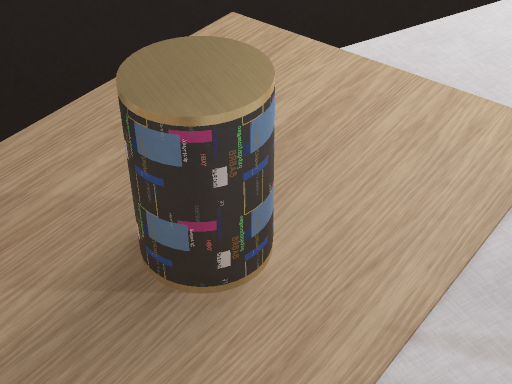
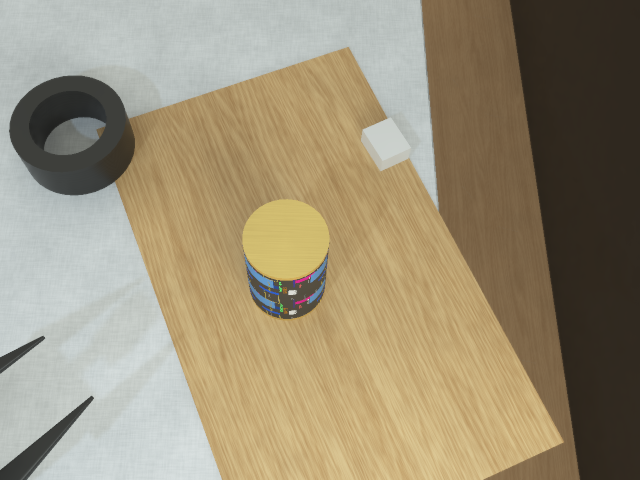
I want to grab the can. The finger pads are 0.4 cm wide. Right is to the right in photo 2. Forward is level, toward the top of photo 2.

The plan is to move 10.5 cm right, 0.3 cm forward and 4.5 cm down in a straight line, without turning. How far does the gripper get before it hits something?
All the way
